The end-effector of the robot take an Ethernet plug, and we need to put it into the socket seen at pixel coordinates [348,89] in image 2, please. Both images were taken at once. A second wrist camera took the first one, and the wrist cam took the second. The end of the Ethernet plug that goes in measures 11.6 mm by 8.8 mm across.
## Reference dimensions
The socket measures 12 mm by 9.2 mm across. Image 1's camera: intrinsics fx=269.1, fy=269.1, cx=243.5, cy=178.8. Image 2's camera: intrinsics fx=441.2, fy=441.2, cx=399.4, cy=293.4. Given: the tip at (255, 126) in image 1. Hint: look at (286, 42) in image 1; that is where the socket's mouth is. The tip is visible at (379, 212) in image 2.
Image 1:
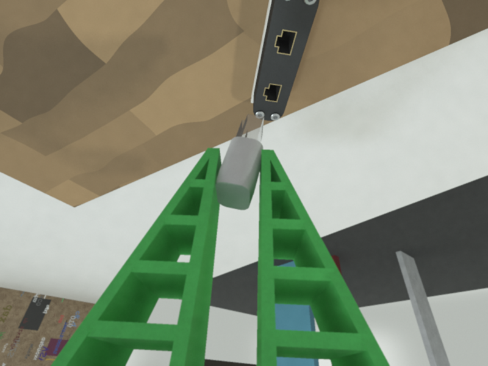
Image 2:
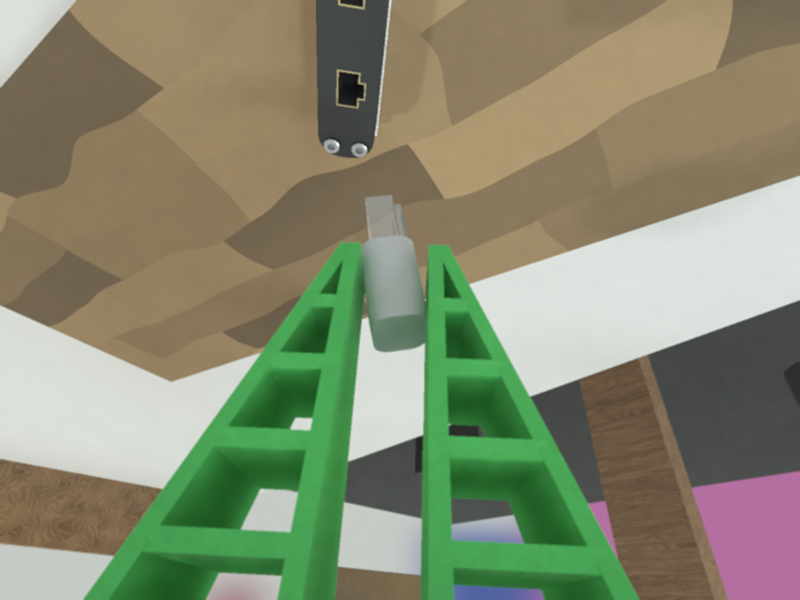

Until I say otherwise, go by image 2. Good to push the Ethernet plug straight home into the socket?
No. Swing the Ethernet plug's tail end 11° to the left, pivoting on its tip. Turn it 8° clockwise, as seen from its tail end. Move the Ethernet plug 14.8 mm to the left and 5.9 mm further from the camera. Then slide it straight in.
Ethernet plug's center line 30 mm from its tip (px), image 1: (237, 182)
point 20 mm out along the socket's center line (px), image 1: (288, 62)
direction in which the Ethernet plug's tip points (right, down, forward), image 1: [0.23, -0.76, 0.60]
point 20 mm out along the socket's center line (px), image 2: (340, 122)
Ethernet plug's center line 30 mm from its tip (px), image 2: (395, 310)
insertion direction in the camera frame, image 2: [0.04, -0.80, 0.60]
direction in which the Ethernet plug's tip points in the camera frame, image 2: [-0.15, -0.81, 0.57]
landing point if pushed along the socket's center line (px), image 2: (393, 83)
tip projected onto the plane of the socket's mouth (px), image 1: (257, 47)

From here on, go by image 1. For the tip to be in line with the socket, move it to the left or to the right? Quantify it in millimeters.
right, 15.9 mm

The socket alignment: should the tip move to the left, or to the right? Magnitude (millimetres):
right, 15.9 mm
